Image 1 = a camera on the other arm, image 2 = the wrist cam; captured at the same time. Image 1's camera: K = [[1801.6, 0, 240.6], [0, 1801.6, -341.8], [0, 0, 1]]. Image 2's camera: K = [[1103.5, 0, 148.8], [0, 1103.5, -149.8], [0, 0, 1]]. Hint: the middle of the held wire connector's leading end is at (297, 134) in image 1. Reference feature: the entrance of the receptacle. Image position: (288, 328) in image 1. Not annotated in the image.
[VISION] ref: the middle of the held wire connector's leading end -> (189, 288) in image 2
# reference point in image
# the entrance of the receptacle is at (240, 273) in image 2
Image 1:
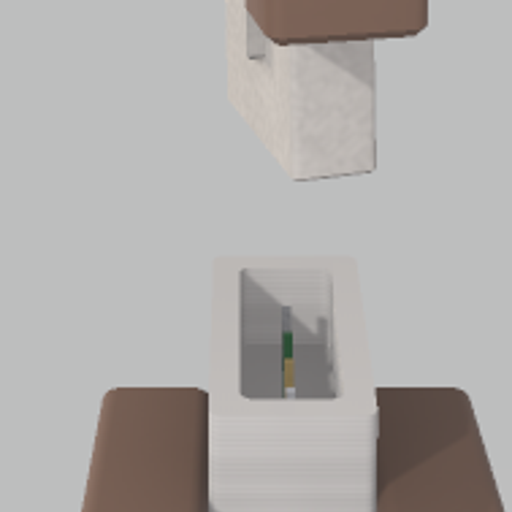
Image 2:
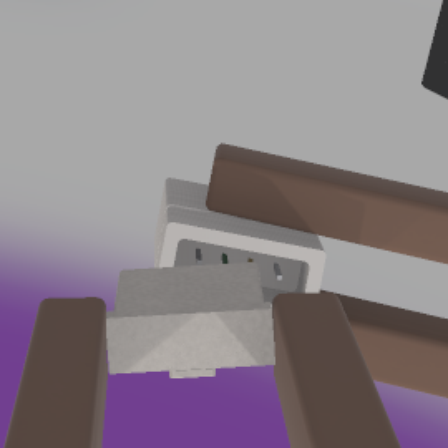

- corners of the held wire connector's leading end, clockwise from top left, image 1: (226, 100), (302, 92), (378, 173), (292, 184)
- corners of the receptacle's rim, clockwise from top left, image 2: (178, 237), (310, 262), (301, 310), (169, 285)

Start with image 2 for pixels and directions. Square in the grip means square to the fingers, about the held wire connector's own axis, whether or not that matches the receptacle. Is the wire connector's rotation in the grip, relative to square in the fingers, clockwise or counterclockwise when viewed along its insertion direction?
Counterclockwise

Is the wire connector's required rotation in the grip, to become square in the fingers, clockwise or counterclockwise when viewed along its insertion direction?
Clockwise
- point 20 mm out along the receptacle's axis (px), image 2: (252, 330)
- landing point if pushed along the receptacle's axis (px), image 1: (297, 277)

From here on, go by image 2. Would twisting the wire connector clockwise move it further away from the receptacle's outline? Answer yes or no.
No

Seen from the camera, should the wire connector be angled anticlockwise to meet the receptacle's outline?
No

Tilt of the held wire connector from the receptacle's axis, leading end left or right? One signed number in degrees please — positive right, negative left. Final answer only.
2

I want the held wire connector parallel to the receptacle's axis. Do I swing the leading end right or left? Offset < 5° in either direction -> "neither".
neither
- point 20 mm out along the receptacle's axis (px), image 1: (289, 72)
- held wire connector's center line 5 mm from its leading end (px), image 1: (296, 73)

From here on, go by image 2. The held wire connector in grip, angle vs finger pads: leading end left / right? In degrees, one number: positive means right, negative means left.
2
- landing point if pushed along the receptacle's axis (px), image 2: (187, 257)
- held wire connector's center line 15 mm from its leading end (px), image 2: (190, 336)

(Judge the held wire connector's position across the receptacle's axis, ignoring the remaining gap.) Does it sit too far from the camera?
No.

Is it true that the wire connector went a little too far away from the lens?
No
